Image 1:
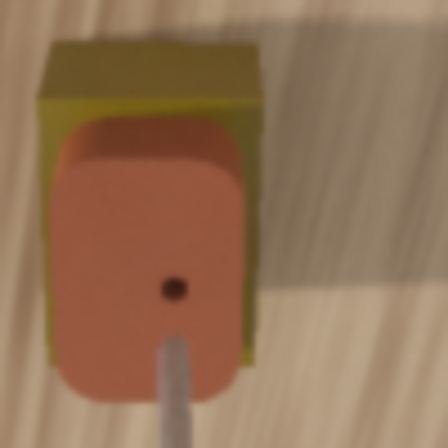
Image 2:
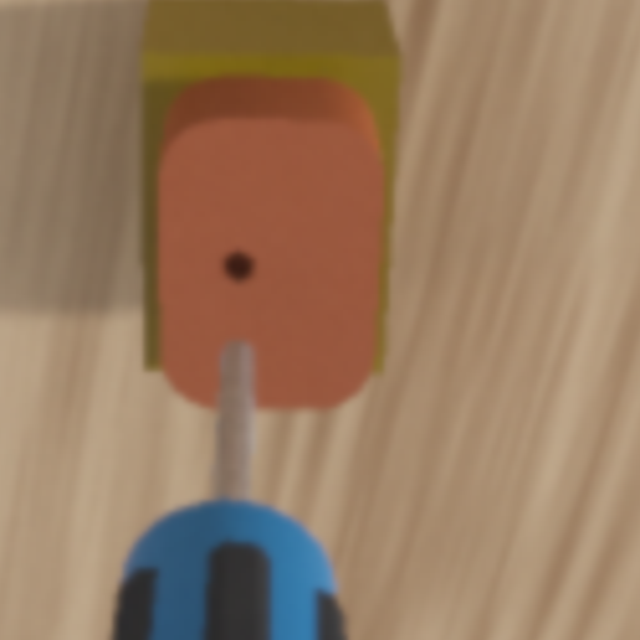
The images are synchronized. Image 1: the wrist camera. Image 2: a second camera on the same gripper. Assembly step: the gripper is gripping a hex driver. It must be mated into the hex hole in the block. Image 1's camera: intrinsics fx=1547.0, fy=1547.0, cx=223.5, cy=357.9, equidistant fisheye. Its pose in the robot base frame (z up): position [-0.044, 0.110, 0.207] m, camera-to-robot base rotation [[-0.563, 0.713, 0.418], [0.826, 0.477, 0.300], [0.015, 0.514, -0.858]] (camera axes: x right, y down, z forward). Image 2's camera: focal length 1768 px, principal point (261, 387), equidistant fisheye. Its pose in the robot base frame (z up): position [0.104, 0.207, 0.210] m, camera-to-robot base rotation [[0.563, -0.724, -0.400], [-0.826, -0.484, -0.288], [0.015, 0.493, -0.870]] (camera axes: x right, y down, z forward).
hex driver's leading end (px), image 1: (174, 346)
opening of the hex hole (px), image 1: (175, 289)
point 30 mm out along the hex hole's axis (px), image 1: (171, 420)
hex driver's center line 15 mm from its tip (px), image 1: (175, 415)
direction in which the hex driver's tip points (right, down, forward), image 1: [-0.04, -0.51, 0.86]
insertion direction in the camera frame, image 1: [-0.01, -0.51, 0.86]
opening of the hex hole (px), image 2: (237, 267)
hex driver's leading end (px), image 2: (237, 352)
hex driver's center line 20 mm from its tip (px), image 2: (233, 459)
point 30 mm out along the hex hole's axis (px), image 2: (239, 407)
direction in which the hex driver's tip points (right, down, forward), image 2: [0.01, -0.50, 0.87]
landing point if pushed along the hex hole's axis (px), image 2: (237, 279)
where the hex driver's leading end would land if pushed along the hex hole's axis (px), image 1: (175, 279)

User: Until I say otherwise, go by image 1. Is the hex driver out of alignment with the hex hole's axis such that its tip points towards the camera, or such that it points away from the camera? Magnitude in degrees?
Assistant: 1 degree away

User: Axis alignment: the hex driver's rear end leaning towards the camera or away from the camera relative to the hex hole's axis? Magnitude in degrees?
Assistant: 1 degree towards

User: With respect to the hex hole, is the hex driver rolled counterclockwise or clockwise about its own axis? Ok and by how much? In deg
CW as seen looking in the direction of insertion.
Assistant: Hard to tell from this view: probably between 38 degrees clockwise and 4 degrees counterclockwise. A closer look or another angle would help.

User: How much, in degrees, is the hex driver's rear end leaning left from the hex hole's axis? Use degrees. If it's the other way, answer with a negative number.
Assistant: -1

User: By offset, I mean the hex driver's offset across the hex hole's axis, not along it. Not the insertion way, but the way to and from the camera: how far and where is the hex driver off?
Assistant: 1.5 mm too close to the camera

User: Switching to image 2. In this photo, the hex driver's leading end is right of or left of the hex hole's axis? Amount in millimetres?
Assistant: 0.1 mm left
